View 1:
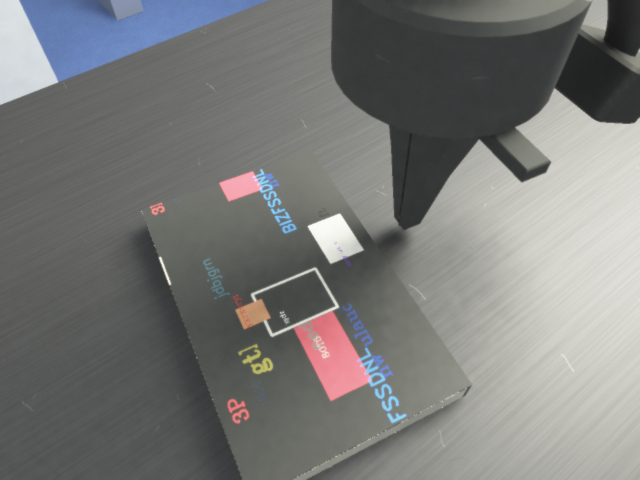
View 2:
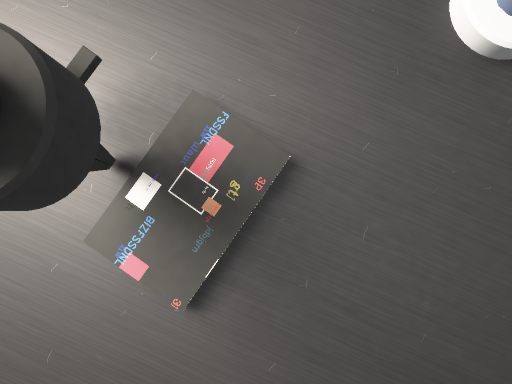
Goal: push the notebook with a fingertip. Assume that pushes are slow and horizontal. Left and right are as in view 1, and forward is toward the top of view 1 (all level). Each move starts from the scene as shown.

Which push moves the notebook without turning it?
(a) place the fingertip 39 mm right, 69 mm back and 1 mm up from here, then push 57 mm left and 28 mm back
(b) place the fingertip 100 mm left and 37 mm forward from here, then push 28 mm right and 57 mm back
(b)

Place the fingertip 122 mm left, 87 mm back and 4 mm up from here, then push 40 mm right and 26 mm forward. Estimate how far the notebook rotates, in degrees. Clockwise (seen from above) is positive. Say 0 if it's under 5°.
0

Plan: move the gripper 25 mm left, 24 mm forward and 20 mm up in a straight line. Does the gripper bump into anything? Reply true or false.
false
